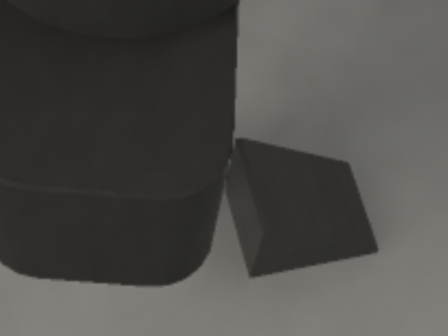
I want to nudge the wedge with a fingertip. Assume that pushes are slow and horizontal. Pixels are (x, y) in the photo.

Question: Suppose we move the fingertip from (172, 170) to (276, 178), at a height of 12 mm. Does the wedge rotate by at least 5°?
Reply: Yes.
